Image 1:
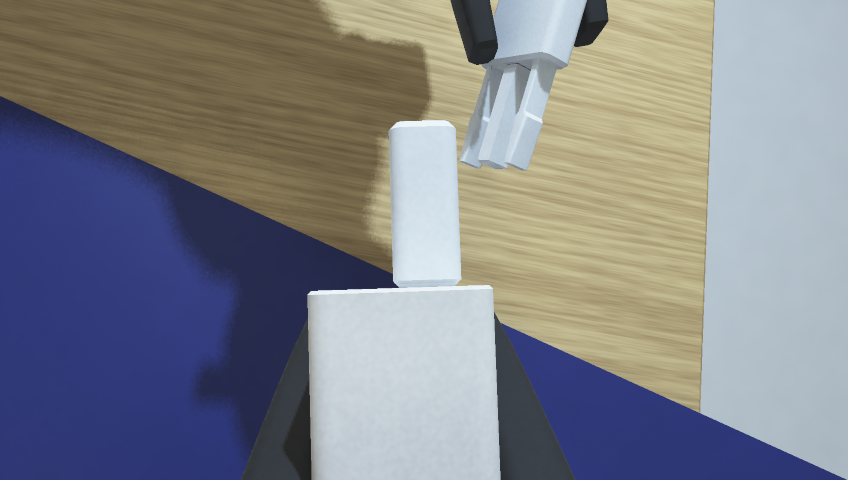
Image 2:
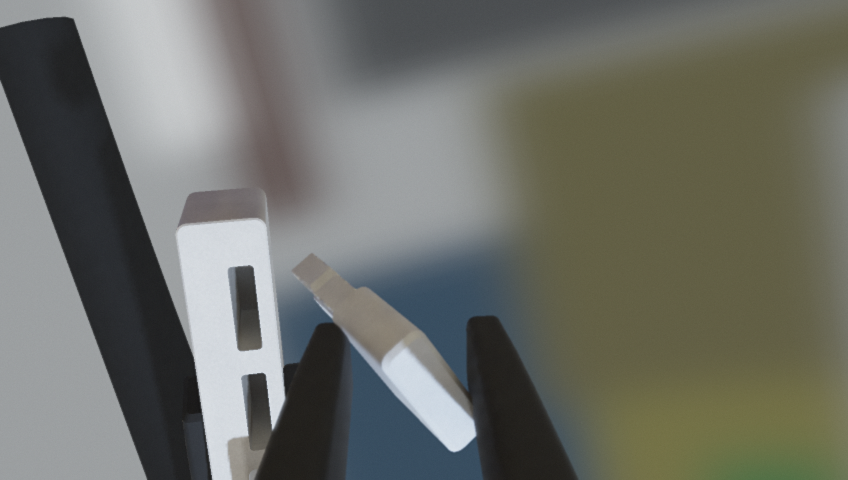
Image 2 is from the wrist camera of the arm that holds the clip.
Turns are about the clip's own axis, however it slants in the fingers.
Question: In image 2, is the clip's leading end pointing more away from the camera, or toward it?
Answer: Away
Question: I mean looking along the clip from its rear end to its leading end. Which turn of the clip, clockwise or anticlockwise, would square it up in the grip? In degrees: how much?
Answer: Clockwise, 31°
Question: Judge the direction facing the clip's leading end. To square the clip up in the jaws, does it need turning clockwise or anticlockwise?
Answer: Anticlockwise
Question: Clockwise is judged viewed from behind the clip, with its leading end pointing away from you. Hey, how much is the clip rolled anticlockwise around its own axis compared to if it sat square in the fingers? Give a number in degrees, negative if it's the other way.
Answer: 31
